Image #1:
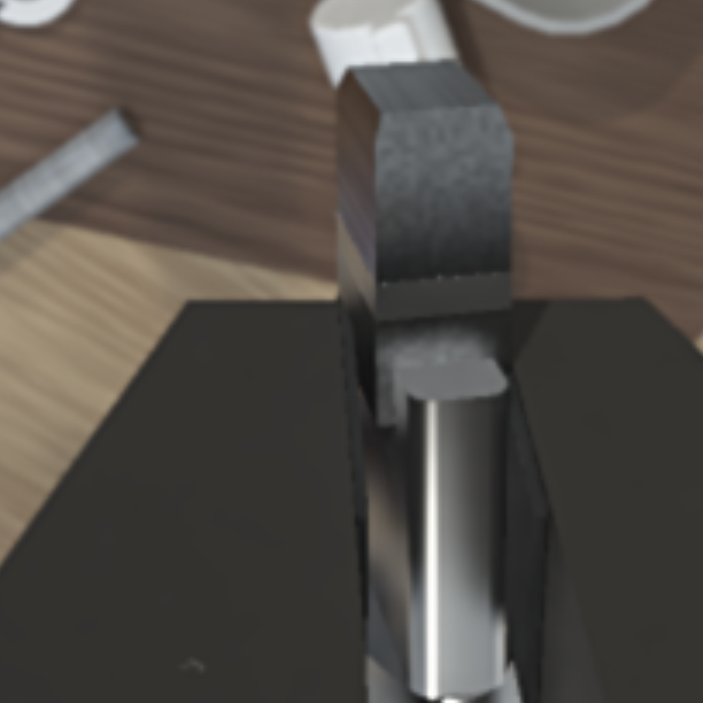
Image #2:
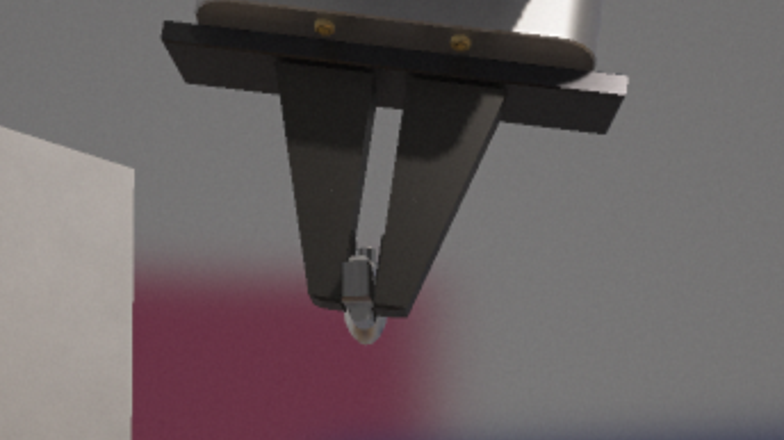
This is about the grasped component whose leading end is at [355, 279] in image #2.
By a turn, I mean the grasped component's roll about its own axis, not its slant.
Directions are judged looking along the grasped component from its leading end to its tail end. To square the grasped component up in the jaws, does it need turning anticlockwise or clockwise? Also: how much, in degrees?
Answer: clockwise, 9.5°

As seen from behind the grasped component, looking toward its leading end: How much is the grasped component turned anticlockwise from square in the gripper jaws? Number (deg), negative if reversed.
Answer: -9.5
